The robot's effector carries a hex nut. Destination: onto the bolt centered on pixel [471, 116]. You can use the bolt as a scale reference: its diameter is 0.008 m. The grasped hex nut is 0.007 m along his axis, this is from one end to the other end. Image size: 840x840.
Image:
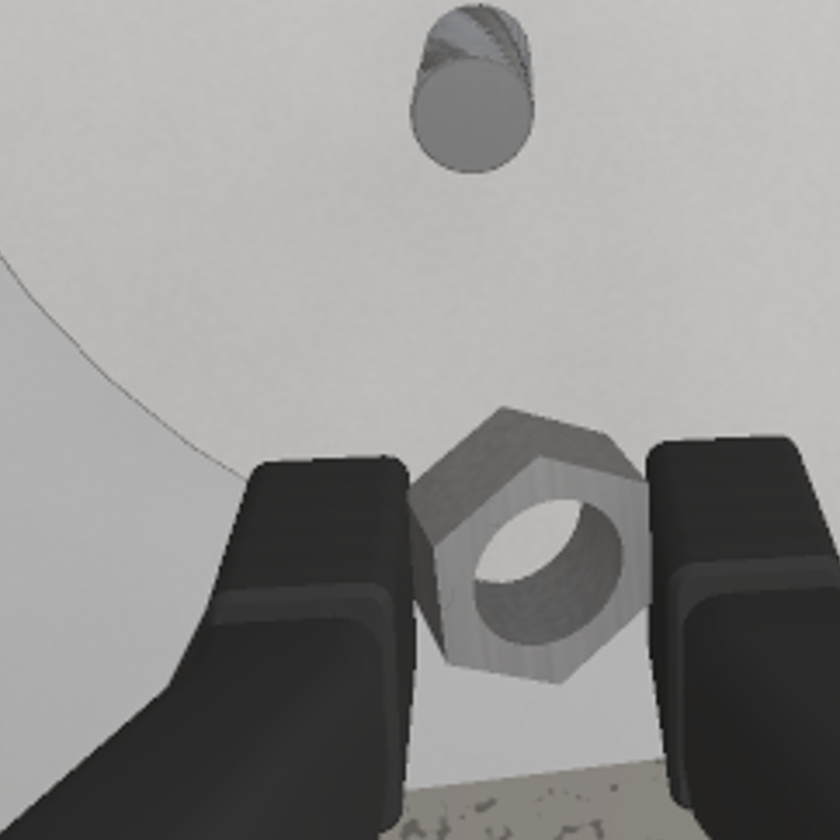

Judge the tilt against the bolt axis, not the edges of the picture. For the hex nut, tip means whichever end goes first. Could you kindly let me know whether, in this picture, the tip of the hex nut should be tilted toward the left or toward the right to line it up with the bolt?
The tip should be tilted toward the right.

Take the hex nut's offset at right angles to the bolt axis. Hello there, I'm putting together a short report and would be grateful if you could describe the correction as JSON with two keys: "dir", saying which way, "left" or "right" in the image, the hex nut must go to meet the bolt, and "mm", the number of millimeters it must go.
{"dir": "left", "mm": 3}

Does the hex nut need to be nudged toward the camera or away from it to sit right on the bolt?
Toward it

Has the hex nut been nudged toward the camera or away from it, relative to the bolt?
Away from it
